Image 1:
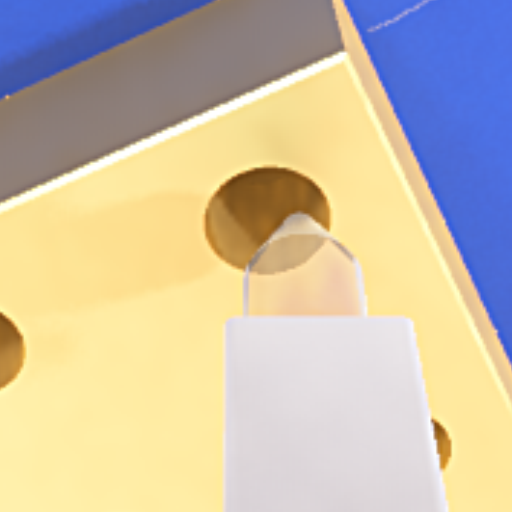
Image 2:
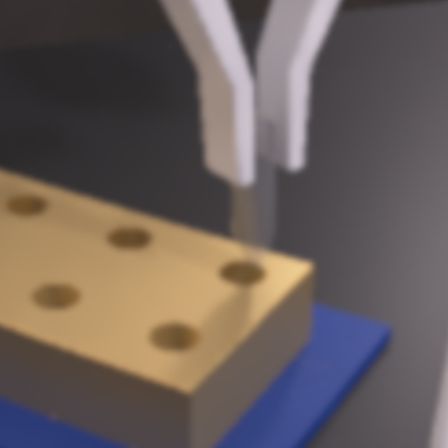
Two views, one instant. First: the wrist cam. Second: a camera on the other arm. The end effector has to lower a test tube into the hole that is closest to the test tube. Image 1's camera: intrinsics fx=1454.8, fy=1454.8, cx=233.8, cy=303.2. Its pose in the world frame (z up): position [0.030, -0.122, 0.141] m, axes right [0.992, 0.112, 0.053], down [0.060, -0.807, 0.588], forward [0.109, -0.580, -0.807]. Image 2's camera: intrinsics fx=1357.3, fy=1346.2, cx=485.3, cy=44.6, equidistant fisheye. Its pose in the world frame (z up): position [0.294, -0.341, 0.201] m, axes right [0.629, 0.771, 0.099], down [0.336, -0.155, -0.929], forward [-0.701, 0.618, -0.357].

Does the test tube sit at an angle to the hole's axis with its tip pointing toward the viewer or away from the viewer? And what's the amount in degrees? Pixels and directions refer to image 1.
0°

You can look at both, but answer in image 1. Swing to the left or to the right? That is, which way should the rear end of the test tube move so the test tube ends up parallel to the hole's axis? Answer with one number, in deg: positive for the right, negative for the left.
3
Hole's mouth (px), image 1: x=267, y=221
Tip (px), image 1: x=299, y=224
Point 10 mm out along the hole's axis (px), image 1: x=275, y=283
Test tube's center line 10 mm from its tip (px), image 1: x=303, y=288
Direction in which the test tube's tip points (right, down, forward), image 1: [0.00, -0.59, 0.81]
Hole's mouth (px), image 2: x=242, y=273
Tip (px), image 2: x=254, y=265
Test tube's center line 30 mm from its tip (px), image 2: x=253, y=153
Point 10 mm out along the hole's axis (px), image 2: x=243, y=238
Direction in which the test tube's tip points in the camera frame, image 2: [-0.06, 0.94, 0.32]
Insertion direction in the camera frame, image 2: [-0.10, 0.93, 0.36]
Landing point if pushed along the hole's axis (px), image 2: x=254, y=275
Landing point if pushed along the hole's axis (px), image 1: x=296, y=207

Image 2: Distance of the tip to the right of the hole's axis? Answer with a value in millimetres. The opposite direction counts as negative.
2.9

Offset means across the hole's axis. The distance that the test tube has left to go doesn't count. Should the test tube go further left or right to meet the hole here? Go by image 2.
left
